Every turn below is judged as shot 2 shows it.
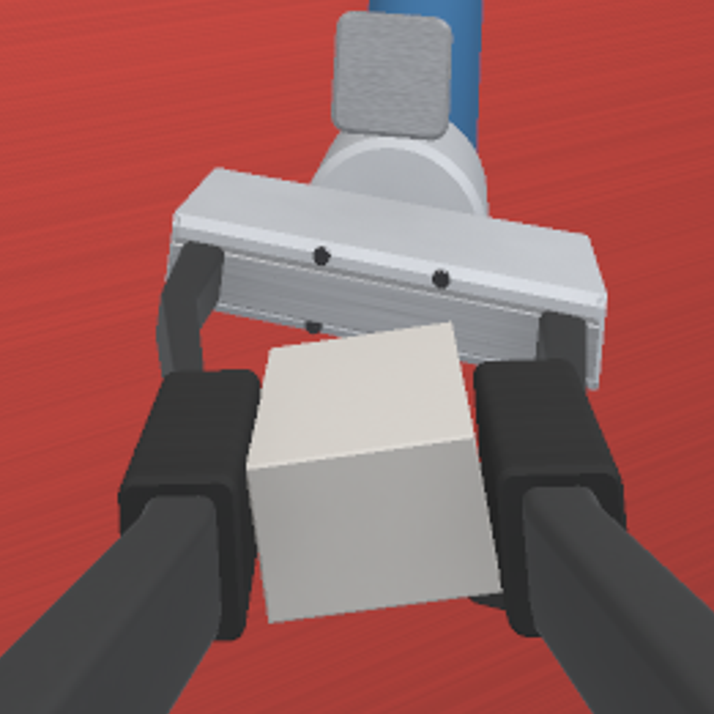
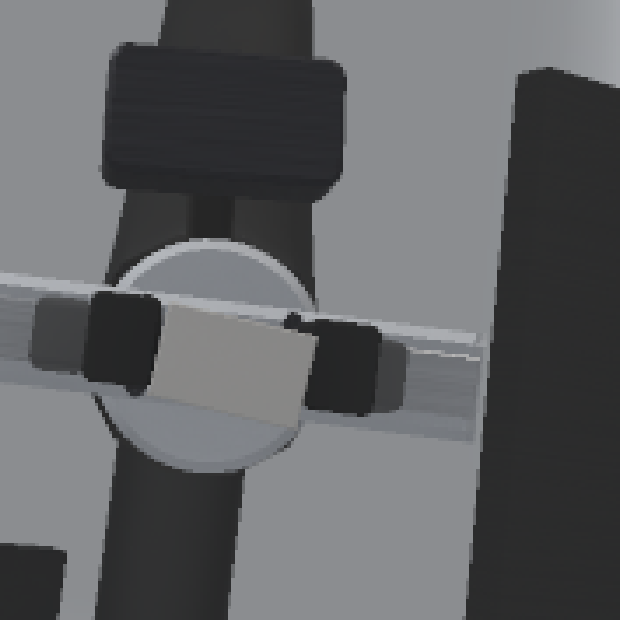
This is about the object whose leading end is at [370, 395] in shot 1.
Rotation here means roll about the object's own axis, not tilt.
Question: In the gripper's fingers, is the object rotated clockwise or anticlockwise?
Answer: clockwise
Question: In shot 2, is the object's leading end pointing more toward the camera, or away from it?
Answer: toward
